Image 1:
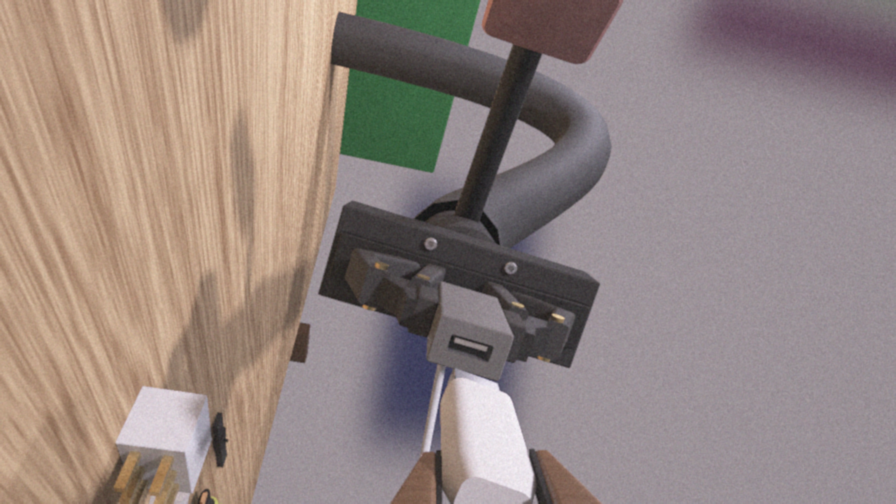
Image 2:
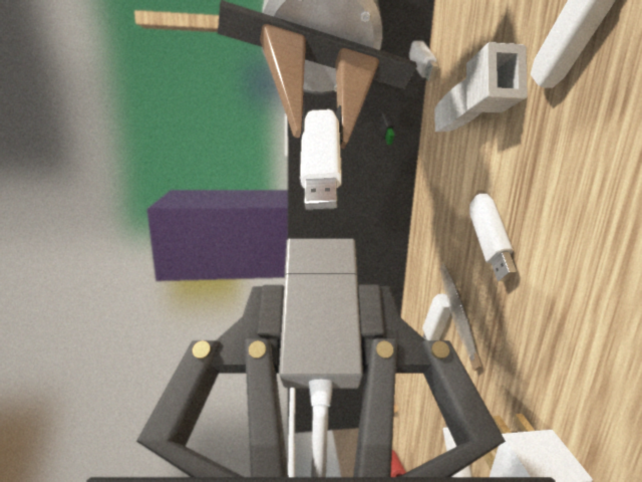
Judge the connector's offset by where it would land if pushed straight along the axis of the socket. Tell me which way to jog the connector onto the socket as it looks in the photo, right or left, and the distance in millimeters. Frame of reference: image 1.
Right, 0.9 millimeters
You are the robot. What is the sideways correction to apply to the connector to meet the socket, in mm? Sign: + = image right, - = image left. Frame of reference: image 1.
+0.9 mm
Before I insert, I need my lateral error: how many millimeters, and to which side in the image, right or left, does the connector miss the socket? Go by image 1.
0.9 mm, left
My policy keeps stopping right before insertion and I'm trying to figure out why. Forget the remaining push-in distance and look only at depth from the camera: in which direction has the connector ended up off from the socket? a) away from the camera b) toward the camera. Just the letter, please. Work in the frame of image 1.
a
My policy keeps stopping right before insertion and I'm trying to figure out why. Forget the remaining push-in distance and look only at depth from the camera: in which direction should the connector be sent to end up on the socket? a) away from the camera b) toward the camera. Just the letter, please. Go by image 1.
b
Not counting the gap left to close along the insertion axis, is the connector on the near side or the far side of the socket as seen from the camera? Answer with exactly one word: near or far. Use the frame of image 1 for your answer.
far
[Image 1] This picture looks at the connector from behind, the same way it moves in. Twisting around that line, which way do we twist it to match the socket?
Counterclockwise.
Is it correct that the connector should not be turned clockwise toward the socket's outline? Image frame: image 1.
Yes
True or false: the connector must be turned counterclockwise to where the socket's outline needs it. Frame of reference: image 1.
True
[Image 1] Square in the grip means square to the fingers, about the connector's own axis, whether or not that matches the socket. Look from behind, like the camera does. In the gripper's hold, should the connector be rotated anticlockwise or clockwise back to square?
It should be rotated anticlockwise by 22 degrees.
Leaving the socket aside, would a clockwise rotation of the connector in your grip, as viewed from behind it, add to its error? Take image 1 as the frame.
Yes
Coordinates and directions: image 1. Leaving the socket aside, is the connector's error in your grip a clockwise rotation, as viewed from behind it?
Yes
